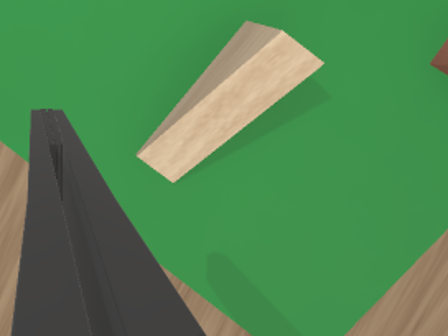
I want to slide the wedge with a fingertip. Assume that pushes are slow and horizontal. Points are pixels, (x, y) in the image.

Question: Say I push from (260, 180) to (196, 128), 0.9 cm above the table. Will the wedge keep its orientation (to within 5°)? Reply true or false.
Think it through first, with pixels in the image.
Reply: In the image, it goes mostly left.
The center of mass is at (234, 88). Projected to the push's height, it's at (230, 86).
The push's line passes below the center of mass.
Pushing left, below the center of mass, turns it clockwise.
Answer: false
